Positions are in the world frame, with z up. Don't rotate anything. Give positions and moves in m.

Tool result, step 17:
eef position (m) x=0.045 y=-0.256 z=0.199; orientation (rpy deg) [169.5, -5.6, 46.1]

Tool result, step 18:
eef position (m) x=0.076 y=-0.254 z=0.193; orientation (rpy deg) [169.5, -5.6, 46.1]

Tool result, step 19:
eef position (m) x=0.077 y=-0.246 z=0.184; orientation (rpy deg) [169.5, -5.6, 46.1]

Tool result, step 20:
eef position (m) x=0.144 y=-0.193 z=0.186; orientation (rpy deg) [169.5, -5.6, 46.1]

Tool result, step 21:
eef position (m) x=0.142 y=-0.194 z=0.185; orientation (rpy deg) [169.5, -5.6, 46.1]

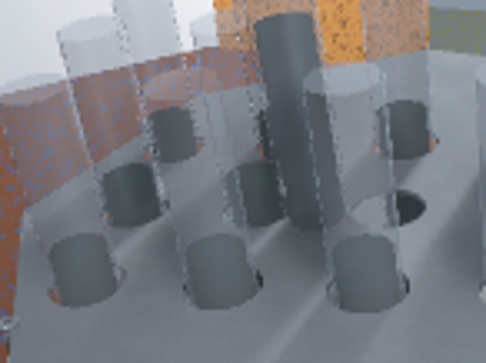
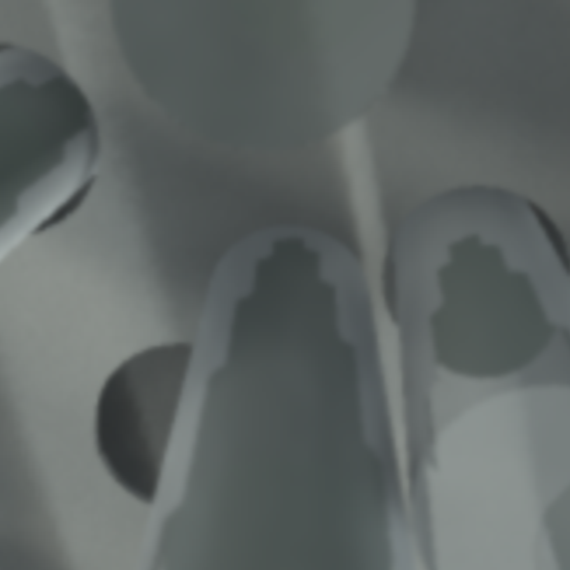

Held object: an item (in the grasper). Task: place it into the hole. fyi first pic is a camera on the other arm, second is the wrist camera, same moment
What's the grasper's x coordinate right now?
0.142 m

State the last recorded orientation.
[169.5, -5.6, 46.1]

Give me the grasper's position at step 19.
x=0.077 y=-0.246 z=0.184
